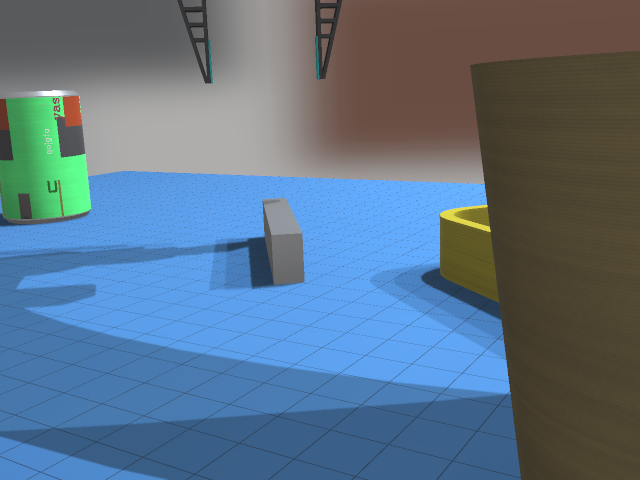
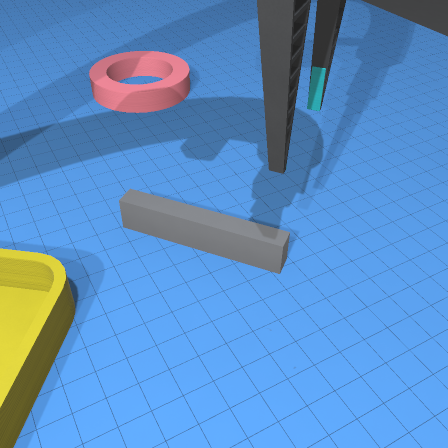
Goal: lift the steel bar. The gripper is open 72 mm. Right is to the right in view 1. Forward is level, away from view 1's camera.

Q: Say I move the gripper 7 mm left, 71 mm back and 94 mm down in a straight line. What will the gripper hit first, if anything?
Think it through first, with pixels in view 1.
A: Path of the gripper's tip: [265, 81] to [253, 235]
Height above the table: 109 mm to 16 mm
Nothing is in the way.
Answer: Nothing
